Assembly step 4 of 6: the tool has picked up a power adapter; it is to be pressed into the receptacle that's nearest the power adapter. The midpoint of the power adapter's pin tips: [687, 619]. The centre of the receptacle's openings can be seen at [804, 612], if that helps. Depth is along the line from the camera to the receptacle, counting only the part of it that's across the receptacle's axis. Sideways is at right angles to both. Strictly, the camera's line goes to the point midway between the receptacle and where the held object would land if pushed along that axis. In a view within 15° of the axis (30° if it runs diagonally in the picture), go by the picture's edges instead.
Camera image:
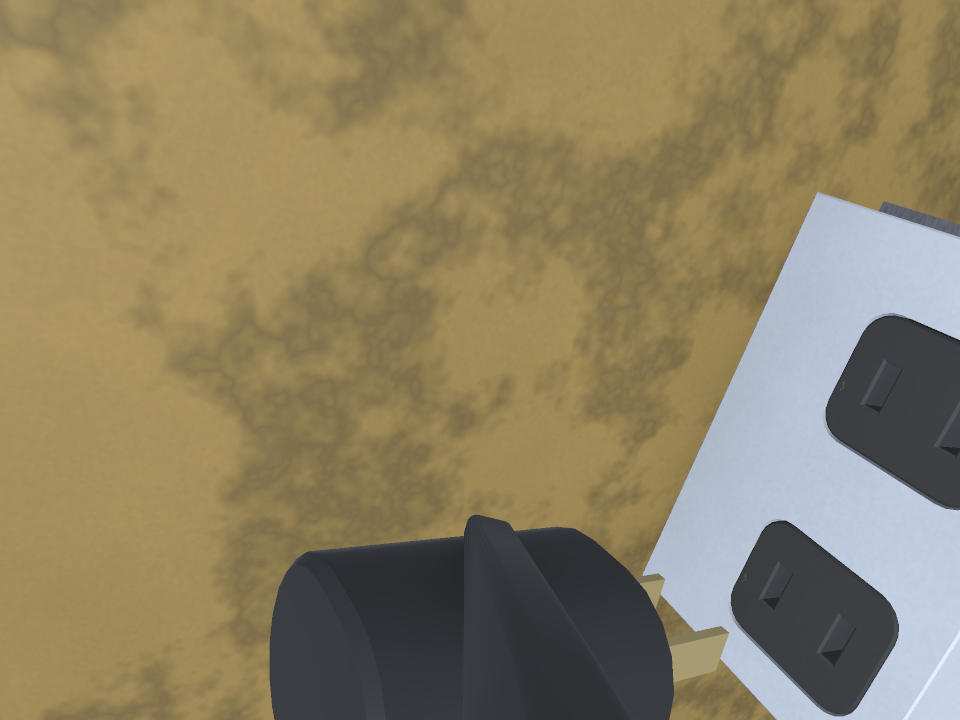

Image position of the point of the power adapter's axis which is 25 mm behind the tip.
[550, 648]

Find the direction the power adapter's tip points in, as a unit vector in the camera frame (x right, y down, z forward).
[0.84, 0.04, 0.54]

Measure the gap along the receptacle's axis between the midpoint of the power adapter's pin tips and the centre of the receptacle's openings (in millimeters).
26.5

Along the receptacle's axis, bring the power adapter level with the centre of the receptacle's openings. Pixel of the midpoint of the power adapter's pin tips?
[802, 607]

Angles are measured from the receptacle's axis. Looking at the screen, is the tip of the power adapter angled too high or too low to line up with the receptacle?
Too high

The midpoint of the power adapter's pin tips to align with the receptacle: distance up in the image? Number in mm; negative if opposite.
-0.8

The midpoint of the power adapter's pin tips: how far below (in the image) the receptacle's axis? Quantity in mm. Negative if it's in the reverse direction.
-0.8

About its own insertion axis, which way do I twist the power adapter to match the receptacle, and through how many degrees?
Clockwise, through 5.3 degrees.

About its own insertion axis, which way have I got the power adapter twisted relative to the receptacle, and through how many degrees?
Counterclockwise, through 5.3 degrees.
